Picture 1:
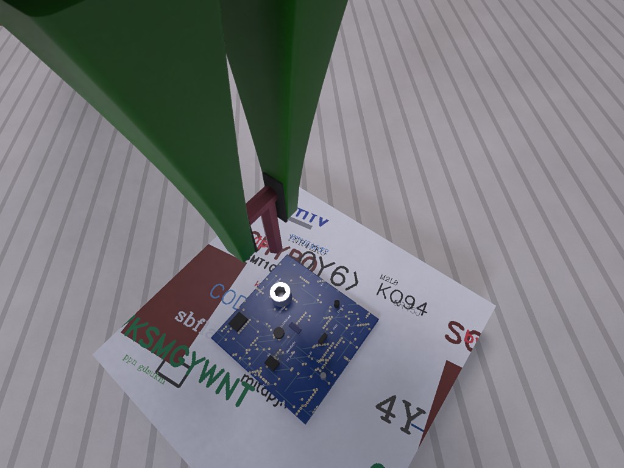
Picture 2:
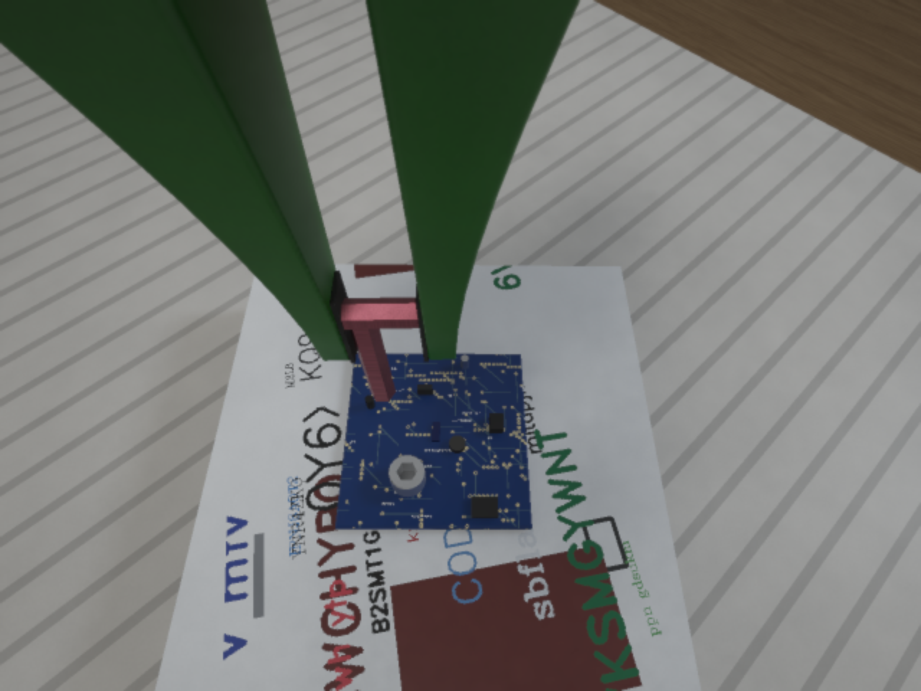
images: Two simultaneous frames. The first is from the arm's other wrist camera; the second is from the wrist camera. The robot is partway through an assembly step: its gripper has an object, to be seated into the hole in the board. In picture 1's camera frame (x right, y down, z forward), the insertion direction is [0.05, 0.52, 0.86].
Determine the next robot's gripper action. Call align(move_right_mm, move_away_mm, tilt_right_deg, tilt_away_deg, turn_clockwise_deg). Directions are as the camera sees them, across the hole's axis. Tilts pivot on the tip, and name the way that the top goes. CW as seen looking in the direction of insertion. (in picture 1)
align(-4.4, 1.5, -2, 0, 0)
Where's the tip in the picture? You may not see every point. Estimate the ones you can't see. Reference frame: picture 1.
(275, 248)
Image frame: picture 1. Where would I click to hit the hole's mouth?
(280, 291)
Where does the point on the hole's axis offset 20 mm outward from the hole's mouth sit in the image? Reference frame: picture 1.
(275, 278)
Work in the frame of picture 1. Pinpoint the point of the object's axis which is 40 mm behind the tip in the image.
(264, 193)
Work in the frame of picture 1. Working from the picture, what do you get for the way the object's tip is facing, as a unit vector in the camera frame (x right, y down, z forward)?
[0.02, 0.53, 0.85]
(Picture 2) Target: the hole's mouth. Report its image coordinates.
(406, 471)
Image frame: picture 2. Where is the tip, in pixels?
(383, 392)
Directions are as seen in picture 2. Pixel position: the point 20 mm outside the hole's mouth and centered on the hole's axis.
(402, 450)
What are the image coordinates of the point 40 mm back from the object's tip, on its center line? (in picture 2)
(357, 305)
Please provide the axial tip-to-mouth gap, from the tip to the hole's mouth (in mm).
53.9 mm
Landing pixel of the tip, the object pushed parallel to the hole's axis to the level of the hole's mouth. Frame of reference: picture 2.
(399, 461)
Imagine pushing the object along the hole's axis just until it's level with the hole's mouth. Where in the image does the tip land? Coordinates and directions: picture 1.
(287, 291)
